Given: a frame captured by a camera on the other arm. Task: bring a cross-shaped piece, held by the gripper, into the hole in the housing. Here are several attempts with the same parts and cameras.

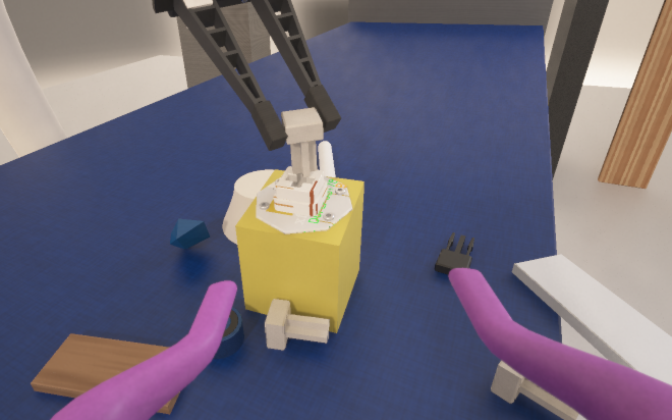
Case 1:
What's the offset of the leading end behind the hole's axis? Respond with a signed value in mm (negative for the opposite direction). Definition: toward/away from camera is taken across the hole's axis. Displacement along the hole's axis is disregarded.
8
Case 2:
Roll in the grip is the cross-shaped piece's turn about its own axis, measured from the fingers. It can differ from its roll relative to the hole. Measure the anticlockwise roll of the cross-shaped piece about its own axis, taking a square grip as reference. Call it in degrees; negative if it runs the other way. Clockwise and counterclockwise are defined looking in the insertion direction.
-21
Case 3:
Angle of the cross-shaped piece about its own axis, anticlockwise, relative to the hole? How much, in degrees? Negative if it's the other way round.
28
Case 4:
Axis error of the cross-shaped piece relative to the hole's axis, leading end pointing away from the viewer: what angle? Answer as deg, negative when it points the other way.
0
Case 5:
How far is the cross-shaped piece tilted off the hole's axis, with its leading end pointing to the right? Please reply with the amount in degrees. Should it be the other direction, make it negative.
0
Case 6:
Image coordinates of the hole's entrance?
(299, 178)

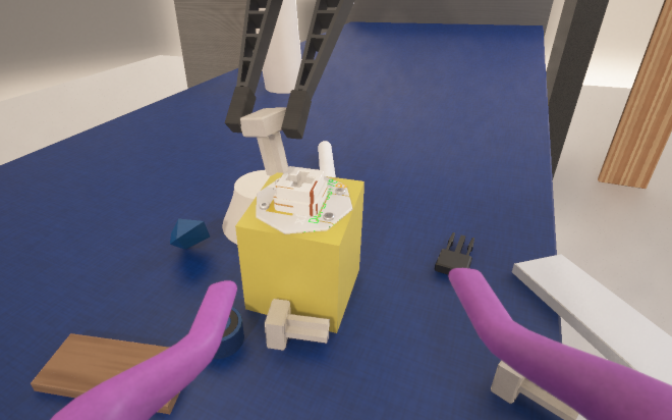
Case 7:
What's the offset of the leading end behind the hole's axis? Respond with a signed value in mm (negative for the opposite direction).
6
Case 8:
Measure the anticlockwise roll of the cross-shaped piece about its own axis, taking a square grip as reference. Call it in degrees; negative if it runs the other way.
-23
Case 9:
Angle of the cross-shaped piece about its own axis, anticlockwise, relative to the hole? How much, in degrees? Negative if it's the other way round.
-22
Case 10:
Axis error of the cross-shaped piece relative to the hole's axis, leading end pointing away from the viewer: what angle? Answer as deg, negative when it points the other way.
-14
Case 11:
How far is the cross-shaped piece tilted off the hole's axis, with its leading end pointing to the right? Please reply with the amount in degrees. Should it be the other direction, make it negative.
8
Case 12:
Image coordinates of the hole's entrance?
(299, 178)

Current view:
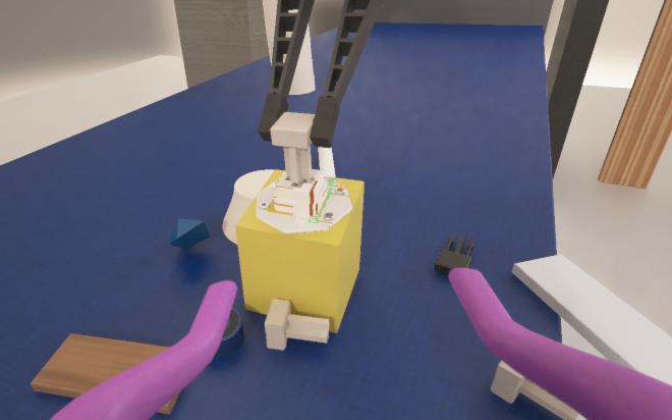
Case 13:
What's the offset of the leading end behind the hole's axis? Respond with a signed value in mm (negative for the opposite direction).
-1
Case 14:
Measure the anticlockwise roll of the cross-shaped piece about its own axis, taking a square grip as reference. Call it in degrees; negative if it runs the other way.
0
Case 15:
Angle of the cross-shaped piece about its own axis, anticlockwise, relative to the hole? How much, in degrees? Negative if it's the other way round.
0
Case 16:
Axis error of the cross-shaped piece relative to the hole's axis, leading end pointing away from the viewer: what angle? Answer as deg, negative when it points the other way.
0
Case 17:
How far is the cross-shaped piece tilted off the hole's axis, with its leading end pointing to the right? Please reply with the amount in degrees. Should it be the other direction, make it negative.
0
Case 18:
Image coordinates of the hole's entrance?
(299, 178)
